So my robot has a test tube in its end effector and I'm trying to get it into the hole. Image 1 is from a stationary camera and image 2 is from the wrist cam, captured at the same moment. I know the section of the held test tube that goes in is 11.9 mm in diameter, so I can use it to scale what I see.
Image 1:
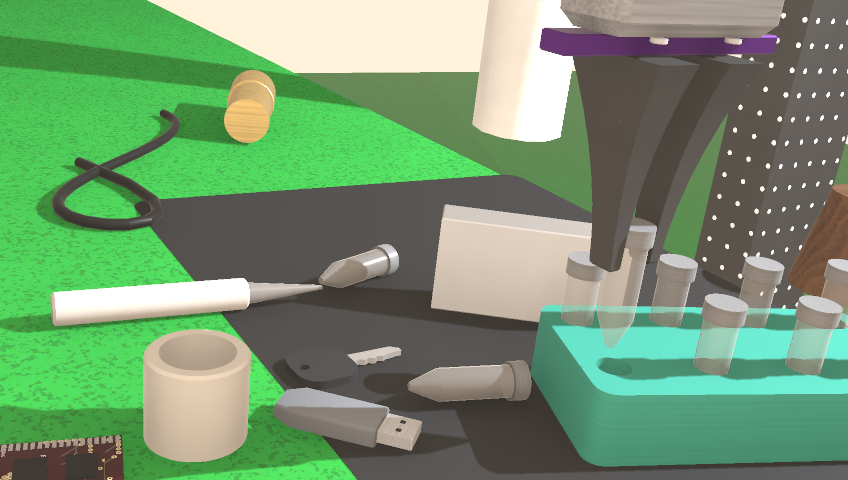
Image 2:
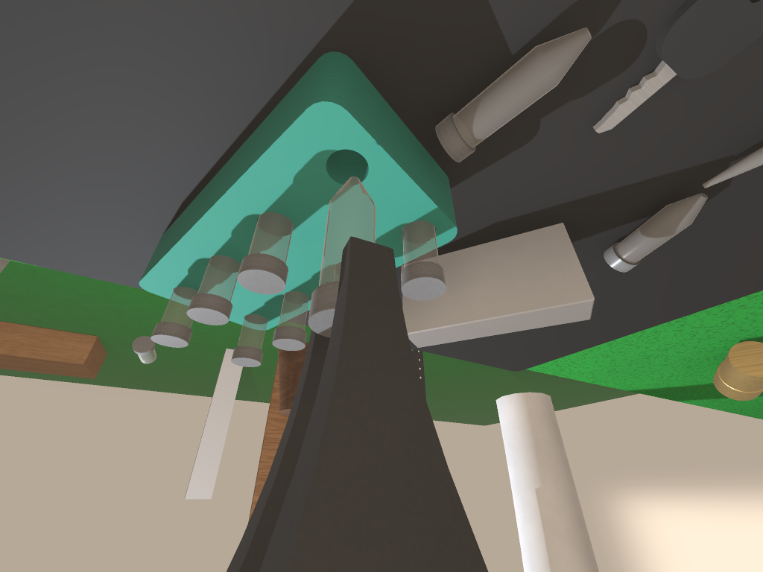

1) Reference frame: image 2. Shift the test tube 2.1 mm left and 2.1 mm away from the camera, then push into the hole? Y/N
Yes. It's already straight, so go ahead.
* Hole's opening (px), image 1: (613, 366)
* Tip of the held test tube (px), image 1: (609, 346)
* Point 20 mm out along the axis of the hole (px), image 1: (624, 313)
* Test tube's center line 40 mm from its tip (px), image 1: (632, 234)
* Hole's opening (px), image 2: (347, 168)
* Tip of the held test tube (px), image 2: (354, 180)
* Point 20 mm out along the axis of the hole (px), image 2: (343, 218)
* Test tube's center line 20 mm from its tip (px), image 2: (350, 236)
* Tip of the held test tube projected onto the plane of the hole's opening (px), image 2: (355, 163)
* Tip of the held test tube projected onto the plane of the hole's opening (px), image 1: (605, 366)
